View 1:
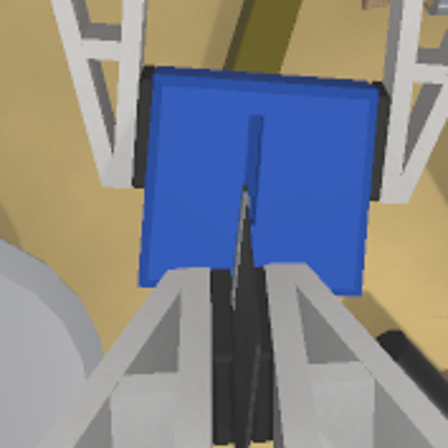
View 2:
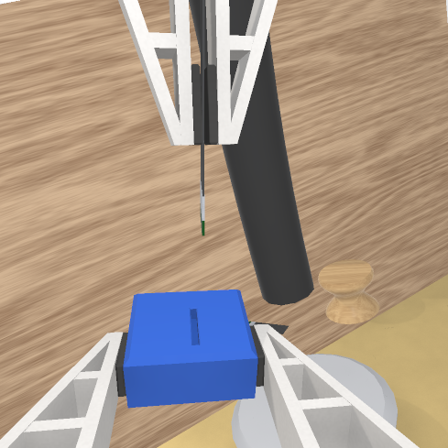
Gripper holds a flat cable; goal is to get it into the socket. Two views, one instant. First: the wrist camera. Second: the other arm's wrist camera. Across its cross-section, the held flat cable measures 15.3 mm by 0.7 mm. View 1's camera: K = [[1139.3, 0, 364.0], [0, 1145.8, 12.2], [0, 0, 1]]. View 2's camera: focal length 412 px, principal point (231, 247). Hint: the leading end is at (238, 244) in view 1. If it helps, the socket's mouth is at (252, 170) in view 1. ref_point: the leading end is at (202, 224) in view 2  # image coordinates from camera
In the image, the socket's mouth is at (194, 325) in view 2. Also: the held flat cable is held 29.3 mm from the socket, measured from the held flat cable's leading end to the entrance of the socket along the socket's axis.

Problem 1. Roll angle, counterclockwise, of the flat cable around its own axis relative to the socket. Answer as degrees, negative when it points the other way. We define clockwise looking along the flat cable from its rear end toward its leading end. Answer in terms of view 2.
-2
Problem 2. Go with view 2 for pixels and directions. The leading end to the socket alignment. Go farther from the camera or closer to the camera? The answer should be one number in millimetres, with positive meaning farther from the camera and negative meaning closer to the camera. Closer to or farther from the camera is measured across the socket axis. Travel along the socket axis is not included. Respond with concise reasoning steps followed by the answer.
Leading end at (202, 224), socket at (194, 325)
Gap along the axis ≈ 29.3 mm
Pushed straight in, it lands at (202, 315)
Its miss has a component of 9.3 px farther from the camera
Scale that way ≈ 2.13 px/mm
Offset = 9.3 / 2.13 = 4.4 mm
=> -4.4
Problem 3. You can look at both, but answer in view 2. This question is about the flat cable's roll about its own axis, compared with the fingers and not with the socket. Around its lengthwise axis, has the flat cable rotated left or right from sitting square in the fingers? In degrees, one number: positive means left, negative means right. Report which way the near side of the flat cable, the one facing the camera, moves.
7
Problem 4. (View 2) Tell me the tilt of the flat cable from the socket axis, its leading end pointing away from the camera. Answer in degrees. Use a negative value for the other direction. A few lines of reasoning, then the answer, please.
If it were straight, the flat cable would be seen about 66° from end-on
It's seen about 69° from end-on
Its rear end leans 69 - 66 = 3° farther from the camera, so its leading end points closer to the camera
=> -3
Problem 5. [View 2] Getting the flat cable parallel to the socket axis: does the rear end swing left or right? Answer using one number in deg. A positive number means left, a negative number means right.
0
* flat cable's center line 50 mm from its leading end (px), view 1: (247, 417)
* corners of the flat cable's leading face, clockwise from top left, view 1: (242, 184), (247, 185), (234, 303), (229, 303)
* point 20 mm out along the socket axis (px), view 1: (257, 197)
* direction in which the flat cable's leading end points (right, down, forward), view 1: [-0.12, -0.09, 0.99]
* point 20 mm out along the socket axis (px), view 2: (193, 263)
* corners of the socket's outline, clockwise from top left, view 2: (190, 308), (196, 307), (199, 344), (192, 344)
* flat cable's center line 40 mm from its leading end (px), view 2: (202, 55)
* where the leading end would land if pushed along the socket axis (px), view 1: (233, 197)
